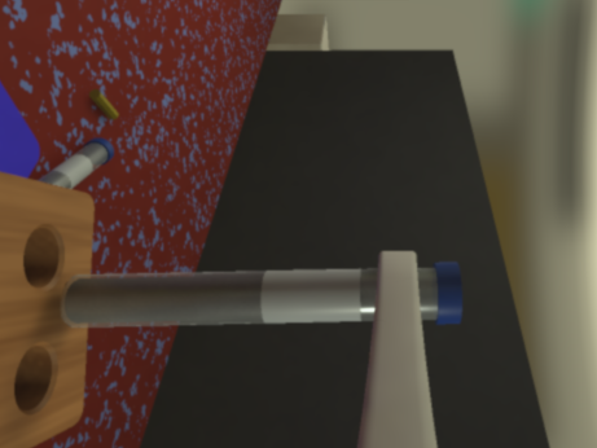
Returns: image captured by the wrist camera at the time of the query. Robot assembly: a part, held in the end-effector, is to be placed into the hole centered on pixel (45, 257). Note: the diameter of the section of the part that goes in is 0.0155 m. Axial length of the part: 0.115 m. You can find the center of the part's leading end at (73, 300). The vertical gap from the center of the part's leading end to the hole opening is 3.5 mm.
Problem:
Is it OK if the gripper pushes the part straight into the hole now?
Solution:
Not yet. Shift the part 12.7 mm toward the top of the picture and 9.3 mm to the near side. Then guide it straight in.
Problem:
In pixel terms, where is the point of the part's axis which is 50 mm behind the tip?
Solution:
(242, 297)
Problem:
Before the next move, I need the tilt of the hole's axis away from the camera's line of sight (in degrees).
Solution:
59°
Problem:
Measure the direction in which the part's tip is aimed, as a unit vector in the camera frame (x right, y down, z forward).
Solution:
[-1.00, 0.01, -0.04]
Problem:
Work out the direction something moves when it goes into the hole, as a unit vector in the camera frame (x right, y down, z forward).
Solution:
[-1.00, 0.01, -0.04]
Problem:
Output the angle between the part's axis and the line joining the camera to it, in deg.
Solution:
62°
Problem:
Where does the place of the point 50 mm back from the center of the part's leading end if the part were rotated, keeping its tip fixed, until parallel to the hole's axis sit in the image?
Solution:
(242, 297)
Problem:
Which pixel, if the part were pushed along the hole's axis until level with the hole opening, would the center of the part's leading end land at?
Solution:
(61, 301)
